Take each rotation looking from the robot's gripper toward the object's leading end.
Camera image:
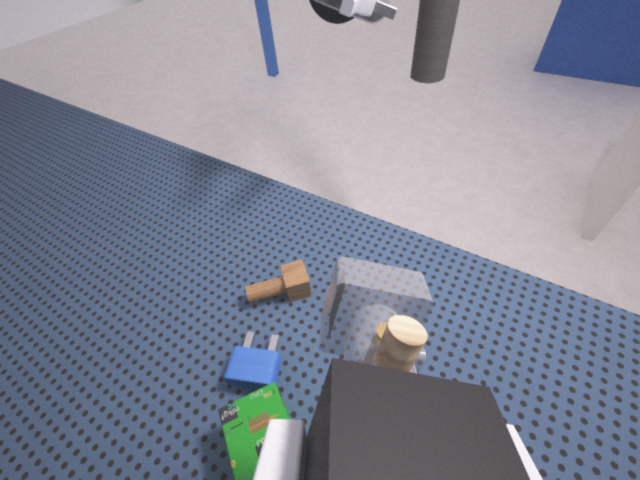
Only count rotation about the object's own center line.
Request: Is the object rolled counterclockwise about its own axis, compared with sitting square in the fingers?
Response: no
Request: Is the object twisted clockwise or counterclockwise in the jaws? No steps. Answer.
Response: clockwise
